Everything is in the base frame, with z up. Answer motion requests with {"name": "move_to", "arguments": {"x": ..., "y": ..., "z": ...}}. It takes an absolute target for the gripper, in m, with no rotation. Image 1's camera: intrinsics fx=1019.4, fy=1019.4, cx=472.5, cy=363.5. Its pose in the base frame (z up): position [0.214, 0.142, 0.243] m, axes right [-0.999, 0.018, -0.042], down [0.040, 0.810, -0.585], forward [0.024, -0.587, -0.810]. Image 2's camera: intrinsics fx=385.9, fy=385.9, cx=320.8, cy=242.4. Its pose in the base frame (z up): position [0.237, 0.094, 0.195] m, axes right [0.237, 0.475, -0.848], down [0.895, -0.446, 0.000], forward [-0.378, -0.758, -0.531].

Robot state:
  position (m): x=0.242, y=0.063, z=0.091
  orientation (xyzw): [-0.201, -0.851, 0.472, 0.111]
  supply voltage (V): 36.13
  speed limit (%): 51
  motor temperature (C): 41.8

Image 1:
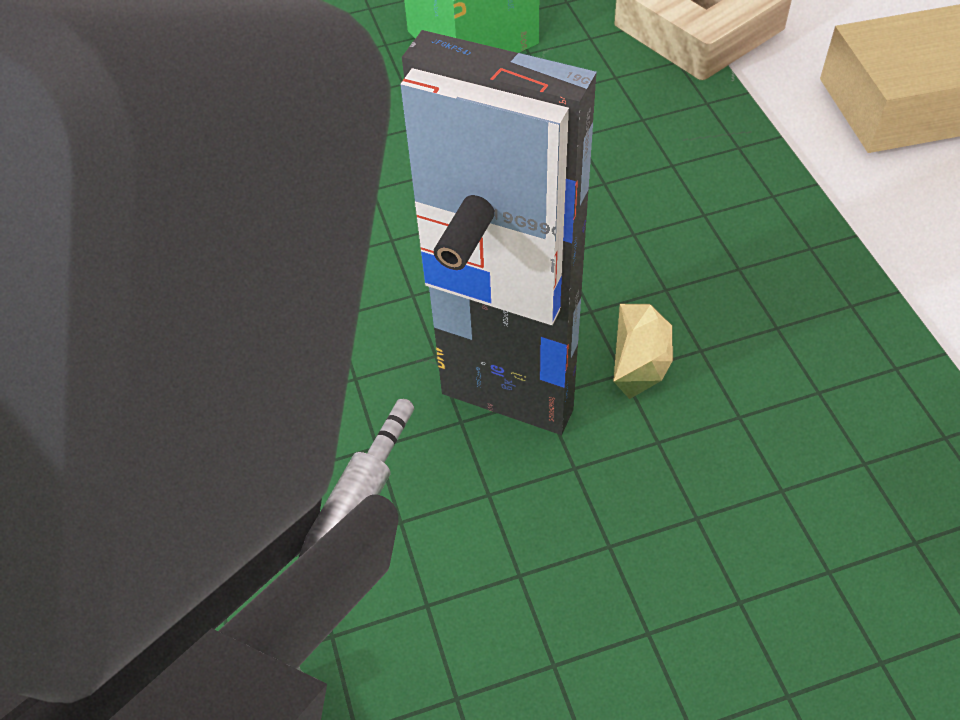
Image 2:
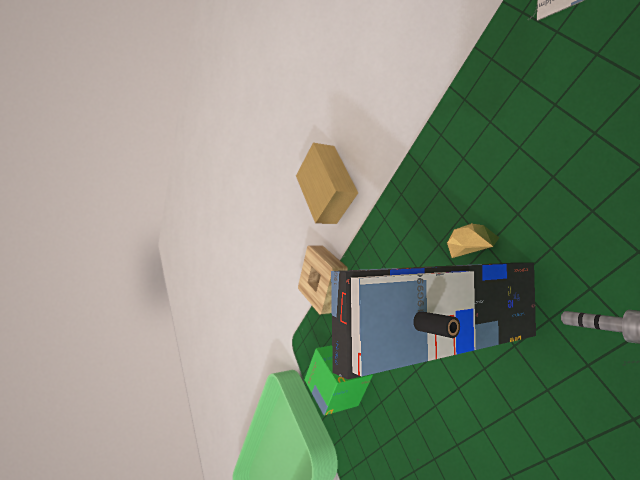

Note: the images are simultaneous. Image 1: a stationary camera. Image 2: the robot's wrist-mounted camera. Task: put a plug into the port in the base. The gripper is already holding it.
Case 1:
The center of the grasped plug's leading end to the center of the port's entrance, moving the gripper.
{"name": "move_to", "arguments": {"x": 0.234, "y": 0.026, "z": 0.088}}

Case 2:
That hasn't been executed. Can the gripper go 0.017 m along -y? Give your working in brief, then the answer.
Now at x=0.242, y=0.063, z=0.091
Move by x=0.000, y=-0.017, z=0.000
x: 0.242 + 0.000 = 0.242
y: 0.063 - 0.017 = 0.046
z: 0.091 + 0.000 = 0.091
Final answer: {"name": "move_to", "arguments": {"x": 0.242, "y": 0.046, "z": 0.091}}

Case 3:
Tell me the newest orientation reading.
[-0.201, -0.851, 0.472, 0.111]
